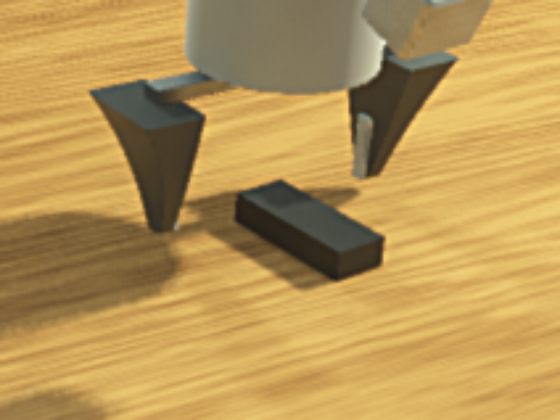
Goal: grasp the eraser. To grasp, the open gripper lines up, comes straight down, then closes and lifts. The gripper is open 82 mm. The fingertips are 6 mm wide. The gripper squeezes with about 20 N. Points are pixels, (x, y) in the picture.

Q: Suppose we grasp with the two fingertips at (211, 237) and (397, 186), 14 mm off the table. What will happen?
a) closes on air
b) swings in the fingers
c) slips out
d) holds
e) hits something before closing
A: a
